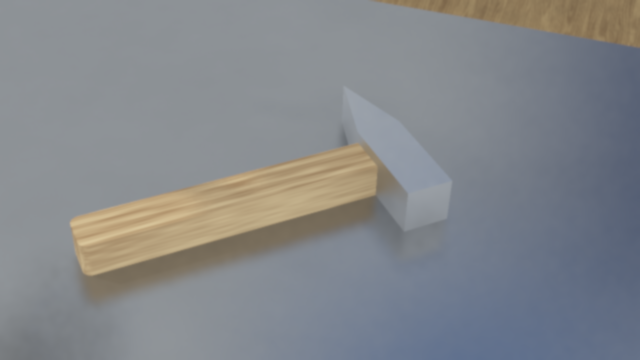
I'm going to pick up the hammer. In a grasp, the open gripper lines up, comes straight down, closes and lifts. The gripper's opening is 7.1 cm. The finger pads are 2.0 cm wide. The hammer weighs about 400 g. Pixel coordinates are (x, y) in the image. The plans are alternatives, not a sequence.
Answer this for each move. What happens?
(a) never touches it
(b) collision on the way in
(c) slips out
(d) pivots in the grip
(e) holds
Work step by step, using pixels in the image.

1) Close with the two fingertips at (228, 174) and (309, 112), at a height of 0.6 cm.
Way in: clear.
Between the pads: nothing. They close 0.9 cm to the side of it.
Answer: a

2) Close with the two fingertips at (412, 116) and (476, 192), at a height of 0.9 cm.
Way in: clear.
Between the pads: nothing. They close 0.8 cm to the side of it.
Answer: a

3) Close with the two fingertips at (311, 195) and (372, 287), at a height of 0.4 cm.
Way in: a finger hits the hammer at (294, 177).
Answer: b
